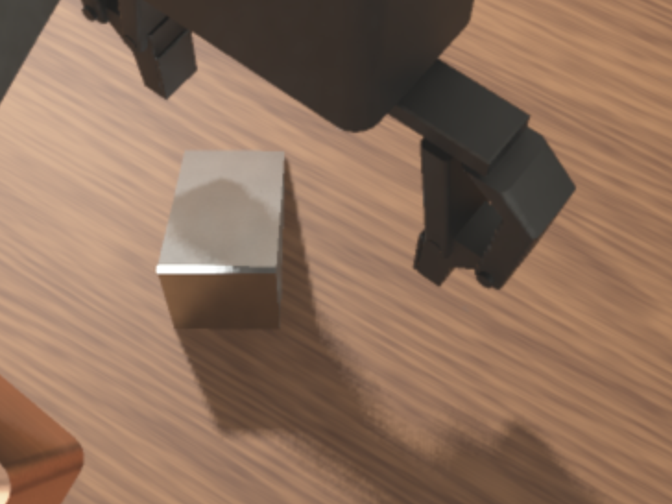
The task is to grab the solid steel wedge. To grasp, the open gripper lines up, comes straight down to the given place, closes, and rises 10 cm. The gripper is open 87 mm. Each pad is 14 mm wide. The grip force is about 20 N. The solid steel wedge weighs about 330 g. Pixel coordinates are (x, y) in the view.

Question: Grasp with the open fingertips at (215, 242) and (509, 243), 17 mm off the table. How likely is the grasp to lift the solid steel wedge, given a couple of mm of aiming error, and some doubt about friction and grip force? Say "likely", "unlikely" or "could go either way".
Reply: unlikely
